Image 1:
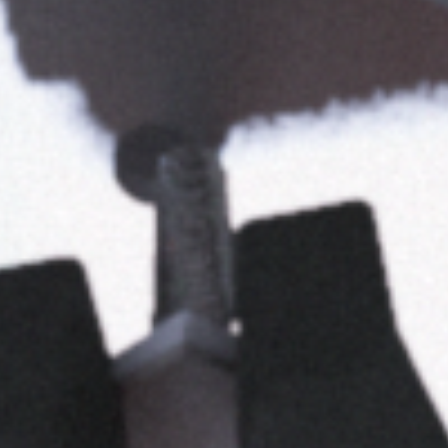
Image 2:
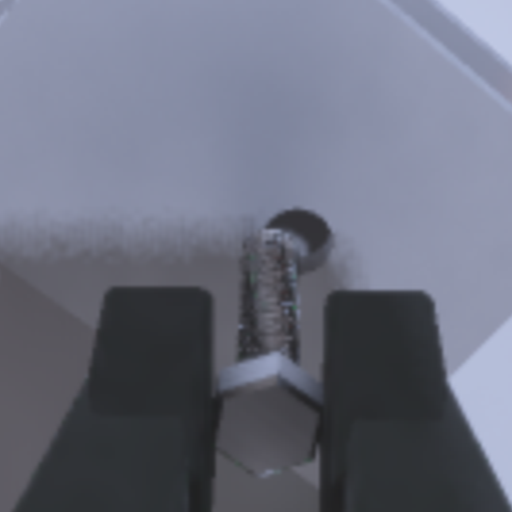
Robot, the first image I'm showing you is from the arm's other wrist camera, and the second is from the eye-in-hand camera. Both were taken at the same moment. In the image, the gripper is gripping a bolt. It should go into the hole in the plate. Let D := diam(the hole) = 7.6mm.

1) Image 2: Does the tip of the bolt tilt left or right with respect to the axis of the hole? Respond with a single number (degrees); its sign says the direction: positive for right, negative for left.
1

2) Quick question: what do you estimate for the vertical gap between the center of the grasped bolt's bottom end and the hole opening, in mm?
3

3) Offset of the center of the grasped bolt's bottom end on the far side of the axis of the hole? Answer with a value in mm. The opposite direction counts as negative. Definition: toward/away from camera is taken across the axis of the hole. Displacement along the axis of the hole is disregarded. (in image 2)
0

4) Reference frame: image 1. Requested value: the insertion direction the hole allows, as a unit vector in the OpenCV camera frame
[-0.01, -0.54, 0.84]

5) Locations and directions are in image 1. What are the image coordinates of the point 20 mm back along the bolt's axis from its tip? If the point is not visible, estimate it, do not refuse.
(191, 303)

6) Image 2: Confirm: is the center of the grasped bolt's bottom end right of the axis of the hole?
no

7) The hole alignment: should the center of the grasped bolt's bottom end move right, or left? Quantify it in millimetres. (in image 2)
3 mm right

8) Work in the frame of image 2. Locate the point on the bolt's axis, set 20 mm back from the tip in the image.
(268, 345)

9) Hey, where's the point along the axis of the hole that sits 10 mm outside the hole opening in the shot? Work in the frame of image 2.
(299, 282)

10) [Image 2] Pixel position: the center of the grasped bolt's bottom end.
(269, 252)

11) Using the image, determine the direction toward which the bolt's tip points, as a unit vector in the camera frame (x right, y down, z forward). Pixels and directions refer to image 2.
[-0.01, -0.52, 0.86]

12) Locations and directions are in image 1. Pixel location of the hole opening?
(157, 166)

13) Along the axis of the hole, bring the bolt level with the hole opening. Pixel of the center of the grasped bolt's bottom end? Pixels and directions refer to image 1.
(193, 160)

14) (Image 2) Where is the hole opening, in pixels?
(297, 242)

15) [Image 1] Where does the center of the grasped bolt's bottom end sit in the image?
(193, 179)

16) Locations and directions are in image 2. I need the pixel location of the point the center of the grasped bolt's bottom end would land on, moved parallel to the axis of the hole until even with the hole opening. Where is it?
(269, 240)

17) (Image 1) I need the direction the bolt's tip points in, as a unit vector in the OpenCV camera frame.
[-0.01, -0.52, 0.86]
